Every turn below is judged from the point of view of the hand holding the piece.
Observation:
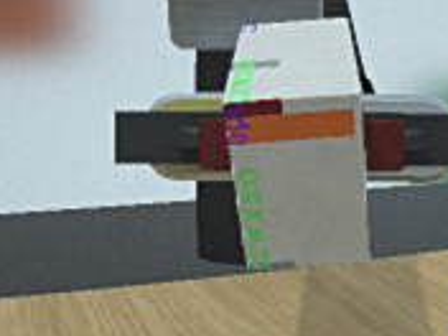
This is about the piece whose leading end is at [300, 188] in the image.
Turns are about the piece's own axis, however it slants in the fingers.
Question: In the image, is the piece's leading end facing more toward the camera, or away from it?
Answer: toward
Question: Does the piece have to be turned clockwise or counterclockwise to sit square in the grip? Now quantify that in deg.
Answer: 6° counterclockwise
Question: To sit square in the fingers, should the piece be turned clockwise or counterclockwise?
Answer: counterclockwise
